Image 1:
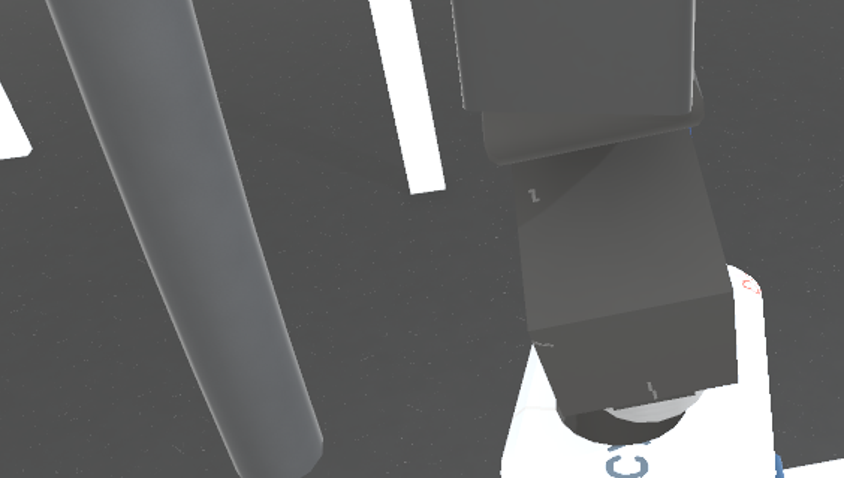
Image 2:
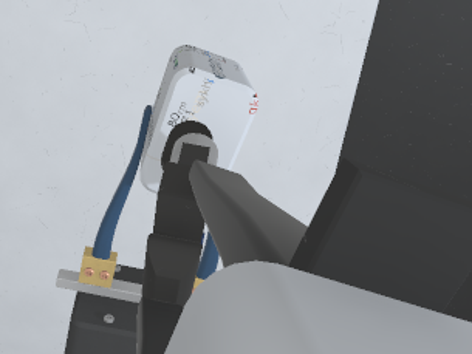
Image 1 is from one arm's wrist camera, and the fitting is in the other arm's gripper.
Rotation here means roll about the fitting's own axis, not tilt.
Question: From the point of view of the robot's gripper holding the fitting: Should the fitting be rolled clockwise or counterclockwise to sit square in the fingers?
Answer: Clockwise
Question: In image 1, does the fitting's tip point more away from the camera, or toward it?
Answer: Away
